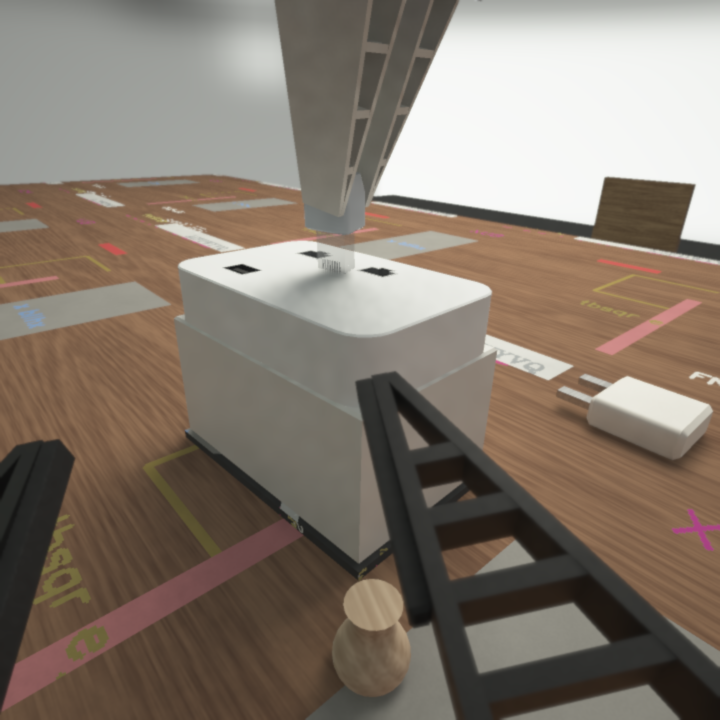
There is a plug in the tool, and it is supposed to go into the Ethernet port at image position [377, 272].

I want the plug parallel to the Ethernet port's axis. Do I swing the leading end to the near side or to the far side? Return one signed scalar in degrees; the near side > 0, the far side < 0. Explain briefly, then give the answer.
If it were straight, the plug would be seen about 75° from end-on
It's seen about 70° from end-on
Its top leans 75 - 70 = 5° to the near side, so its leading end points to the far side
Final answer: 5

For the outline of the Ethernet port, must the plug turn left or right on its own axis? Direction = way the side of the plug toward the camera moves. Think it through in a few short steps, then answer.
Across its leading end, its midline runs from (323, 265) to (350, 271)
Matched to the Ethernet port, that would run from (325, 264) to (347, 272)
So it's rolled about 15° right
Final answer: left
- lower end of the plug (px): (336, 268)
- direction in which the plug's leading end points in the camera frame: [0.00, 0.86, 0.51]
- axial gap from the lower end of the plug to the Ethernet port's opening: 1.7 mm
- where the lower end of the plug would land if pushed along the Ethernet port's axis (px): (336, 272)
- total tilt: 6 degrees
